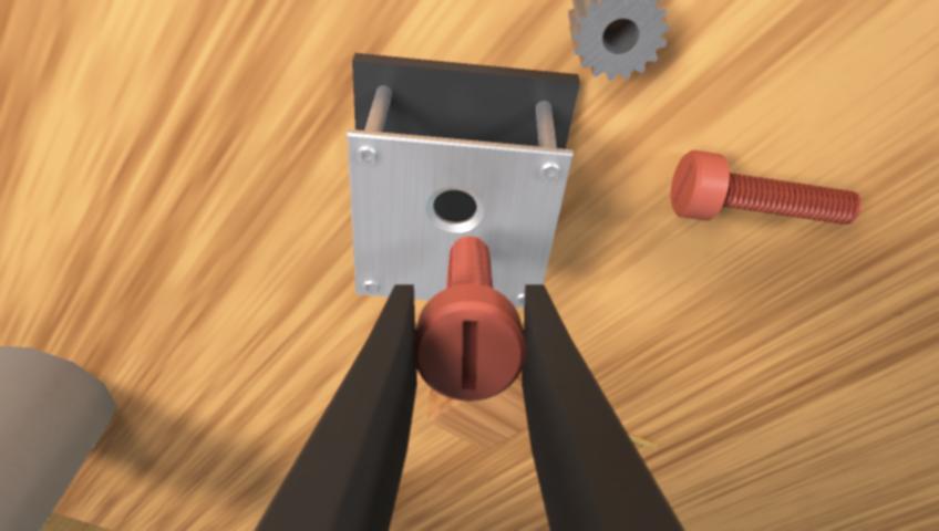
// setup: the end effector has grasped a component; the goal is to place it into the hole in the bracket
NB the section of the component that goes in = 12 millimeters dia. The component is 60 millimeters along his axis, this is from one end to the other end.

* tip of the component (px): (469, 254)
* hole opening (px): (454, 210)
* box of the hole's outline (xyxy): [432, 192, 477, 227]
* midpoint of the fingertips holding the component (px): (469, 336)
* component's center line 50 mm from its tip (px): (469, 333)
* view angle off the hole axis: 38°
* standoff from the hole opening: 1.25 cm
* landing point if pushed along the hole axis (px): (470, 227)
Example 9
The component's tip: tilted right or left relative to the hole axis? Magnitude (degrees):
left, 1°
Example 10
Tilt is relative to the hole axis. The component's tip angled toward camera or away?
away
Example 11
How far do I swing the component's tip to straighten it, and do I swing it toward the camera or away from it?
22°, toward the camera
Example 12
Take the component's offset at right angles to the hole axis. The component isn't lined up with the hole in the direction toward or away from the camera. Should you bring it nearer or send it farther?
Nearer
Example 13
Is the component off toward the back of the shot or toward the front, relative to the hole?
Toward the back
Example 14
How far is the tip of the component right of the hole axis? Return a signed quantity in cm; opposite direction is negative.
0.51
